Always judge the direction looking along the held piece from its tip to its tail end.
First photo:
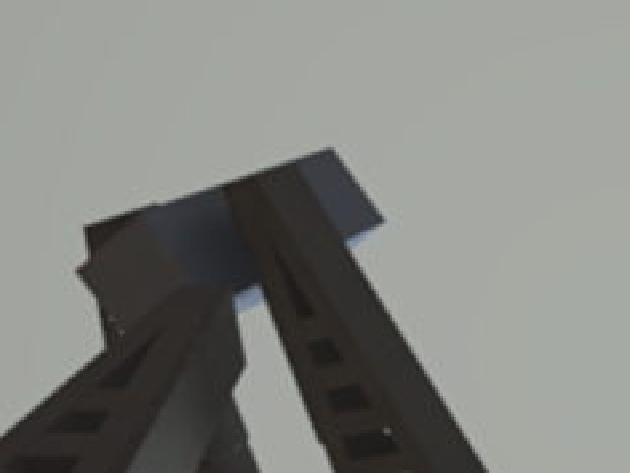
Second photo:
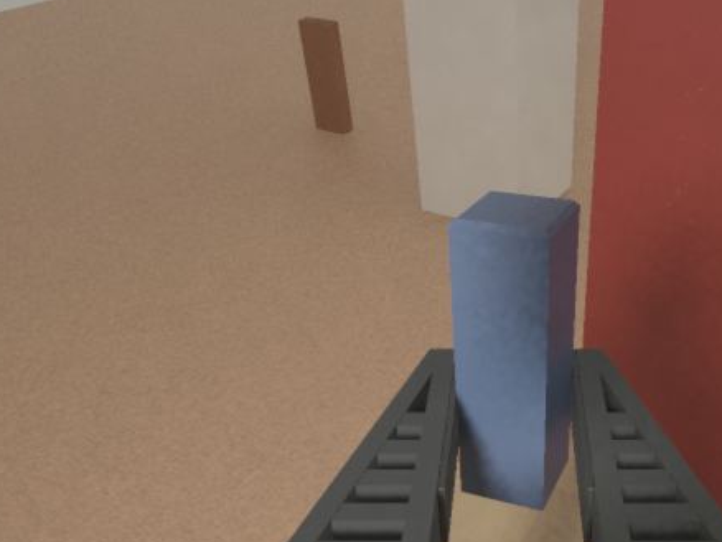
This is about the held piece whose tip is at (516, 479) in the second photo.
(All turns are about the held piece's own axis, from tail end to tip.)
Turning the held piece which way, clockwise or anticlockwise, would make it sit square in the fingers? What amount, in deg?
20 deg clockwise
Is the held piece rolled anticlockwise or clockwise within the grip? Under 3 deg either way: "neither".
anticlockwise
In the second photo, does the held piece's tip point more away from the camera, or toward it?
away
